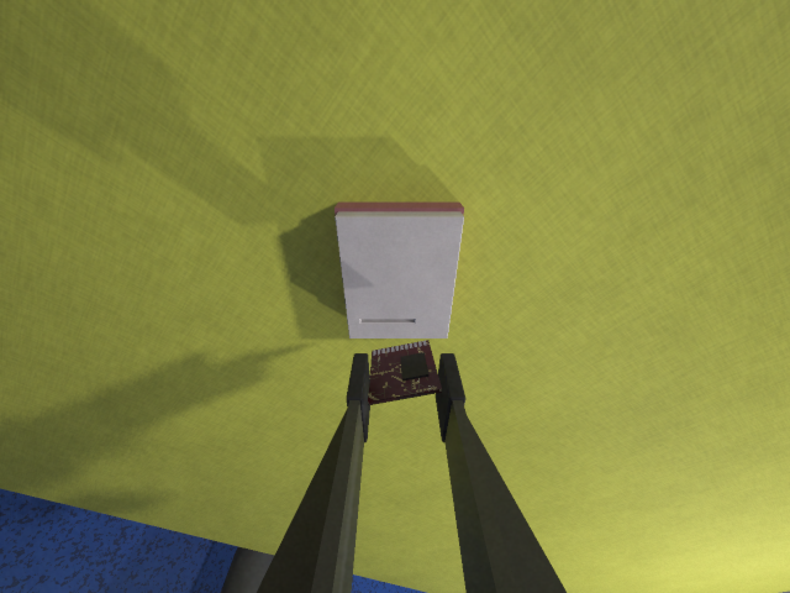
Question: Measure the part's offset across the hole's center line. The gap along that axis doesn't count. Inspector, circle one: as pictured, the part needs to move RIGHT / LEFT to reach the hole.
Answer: Left
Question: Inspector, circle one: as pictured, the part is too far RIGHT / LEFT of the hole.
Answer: Right
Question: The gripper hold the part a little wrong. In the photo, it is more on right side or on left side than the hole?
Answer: Right side
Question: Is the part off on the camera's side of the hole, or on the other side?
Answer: the other side
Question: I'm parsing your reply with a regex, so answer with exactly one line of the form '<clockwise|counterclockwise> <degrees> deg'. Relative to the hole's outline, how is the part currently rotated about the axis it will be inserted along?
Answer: counterclockwise 11 deg
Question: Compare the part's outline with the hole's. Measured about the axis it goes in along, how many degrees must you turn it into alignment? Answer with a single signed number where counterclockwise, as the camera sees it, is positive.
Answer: -11 degrees
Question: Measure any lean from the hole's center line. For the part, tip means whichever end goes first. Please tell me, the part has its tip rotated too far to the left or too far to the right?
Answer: Too far to the left.
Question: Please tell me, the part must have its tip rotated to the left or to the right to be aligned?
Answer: To the right.
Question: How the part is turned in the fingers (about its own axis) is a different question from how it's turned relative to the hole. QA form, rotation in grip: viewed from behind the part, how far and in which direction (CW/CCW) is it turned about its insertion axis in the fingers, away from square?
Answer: 11° CCW
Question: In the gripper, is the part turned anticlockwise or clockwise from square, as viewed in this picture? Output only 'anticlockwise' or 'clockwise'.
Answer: anticlockwise
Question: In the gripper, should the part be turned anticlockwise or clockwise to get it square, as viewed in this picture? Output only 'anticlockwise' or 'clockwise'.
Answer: clockwise
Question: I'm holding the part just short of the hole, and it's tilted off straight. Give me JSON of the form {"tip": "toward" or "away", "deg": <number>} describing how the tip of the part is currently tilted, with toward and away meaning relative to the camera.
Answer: {"tip": "away", "deg": 10}
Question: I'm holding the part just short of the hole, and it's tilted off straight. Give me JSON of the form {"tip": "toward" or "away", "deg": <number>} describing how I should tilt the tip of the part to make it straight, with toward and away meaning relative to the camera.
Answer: {"tip": "toward", "deg": 10}
